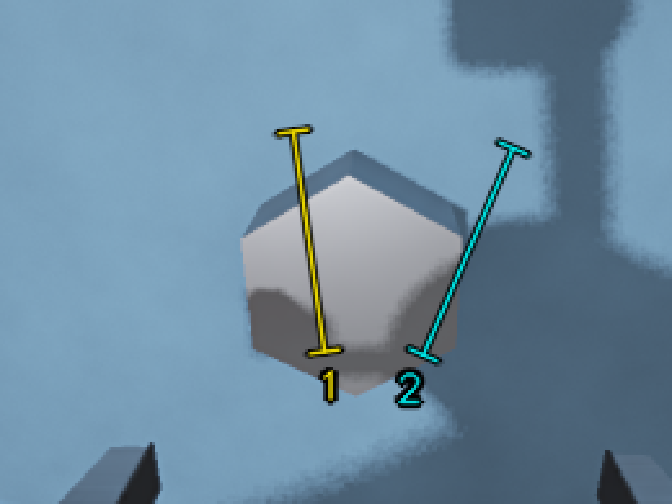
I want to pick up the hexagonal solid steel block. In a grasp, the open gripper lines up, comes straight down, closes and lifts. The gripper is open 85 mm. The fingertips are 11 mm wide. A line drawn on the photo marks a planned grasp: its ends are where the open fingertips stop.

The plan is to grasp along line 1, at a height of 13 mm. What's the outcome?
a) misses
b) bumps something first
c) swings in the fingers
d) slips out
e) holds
b
